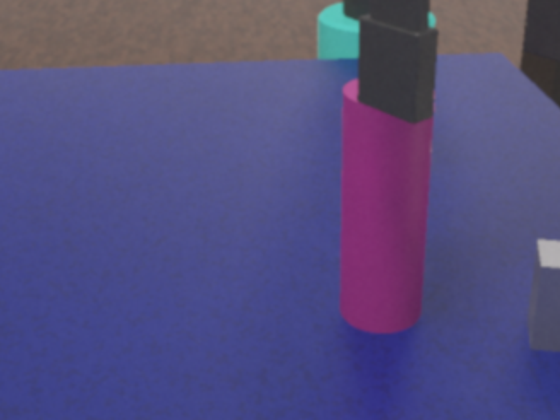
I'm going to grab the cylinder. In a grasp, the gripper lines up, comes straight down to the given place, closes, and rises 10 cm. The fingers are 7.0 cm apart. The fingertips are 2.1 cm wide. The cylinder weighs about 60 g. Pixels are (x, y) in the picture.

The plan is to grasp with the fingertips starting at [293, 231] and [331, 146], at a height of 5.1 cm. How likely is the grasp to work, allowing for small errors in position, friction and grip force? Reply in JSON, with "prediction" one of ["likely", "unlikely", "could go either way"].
{"prediction": "unlikely"}
